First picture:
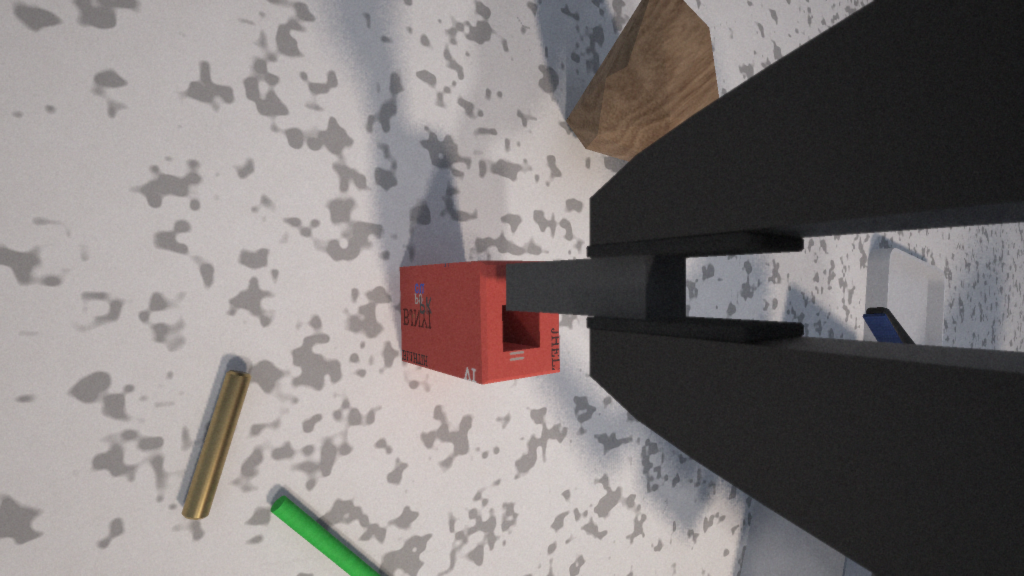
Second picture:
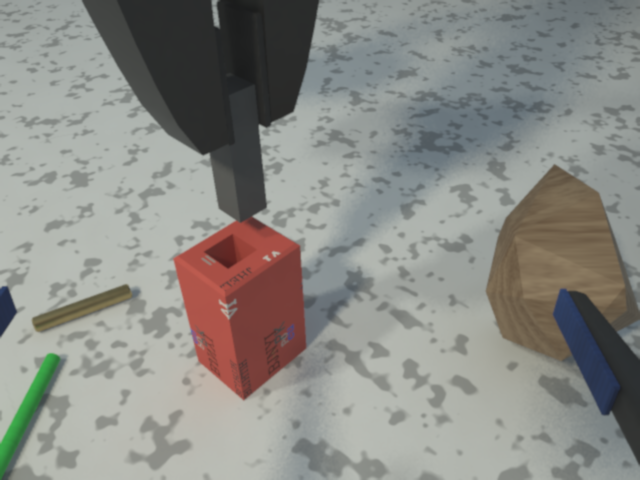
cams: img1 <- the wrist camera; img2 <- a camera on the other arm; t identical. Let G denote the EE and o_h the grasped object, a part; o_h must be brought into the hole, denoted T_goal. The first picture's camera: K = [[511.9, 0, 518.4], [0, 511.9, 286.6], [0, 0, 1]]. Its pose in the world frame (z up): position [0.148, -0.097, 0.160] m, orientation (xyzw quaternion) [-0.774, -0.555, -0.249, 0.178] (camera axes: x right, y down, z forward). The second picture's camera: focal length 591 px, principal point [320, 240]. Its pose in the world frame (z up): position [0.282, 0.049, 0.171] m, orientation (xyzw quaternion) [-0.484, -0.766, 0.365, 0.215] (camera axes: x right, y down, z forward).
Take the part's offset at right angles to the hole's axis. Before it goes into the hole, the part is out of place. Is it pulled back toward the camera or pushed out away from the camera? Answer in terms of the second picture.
Pushed out
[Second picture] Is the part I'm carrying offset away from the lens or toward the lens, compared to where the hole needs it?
It's offset away from the lens.
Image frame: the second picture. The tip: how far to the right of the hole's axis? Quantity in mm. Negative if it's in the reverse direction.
5.3
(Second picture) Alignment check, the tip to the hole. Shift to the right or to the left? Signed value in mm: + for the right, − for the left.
-5.3
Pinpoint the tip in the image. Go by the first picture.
[524, 287]
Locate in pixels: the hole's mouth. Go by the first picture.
[521, 326]
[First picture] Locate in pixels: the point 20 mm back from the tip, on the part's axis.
[587, 287]
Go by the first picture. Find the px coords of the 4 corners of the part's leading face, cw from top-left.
[506, 263], [542, 264], [542, 309], [506, 310]
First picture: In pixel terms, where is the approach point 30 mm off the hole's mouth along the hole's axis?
[614, 336]
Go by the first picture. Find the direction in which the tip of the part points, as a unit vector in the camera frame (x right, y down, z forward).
[-0.58, 0.00, 0.81]
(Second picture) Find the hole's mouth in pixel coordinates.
[230, 250]
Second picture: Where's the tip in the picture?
[242, 208]
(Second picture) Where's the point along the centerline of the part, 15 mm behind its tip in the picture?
[236, 164]
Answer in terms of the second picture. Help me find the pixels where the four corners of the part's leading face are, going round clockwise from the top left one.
[218, 208], [245, 194], [267, 207], [240, 223]
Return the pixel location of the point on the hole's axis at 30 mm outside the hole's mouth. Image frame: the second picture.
[216, 161]
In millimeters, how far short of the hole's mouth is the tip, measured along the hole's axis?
7.6 mm
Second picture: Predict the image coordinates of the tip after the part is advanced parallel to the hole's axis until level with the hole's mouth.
[245, 228]
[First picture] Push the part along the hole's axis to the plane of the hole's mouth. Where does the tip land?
[505, 287]
